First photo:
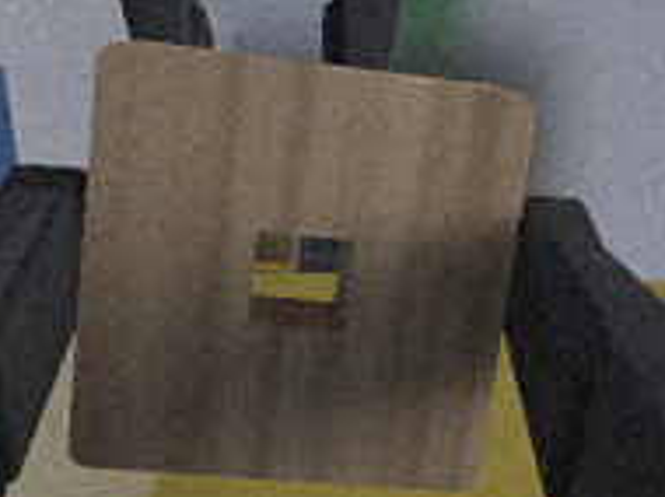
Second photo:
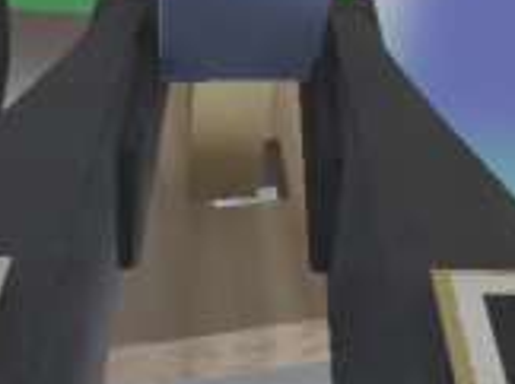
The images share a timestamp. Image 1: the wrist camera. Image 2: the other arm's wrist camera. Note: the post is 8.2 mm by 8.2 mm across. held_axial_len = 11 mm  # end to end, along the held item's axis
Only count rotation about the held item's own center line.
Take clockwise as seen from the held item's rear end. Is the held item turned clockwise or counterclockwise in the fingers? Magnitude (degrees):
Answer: clockwise, 3°

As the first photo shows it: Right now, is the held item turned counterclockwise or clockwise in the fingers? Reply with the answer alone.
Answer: clockwise

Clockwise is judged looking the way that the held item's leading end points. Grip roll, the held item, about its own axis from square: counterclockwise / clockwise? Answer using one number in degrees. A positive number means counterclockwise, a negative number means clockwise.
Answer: -3

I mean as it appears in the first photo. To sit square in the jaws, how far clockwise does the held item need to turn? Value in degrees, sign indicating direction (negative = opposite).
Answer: -3
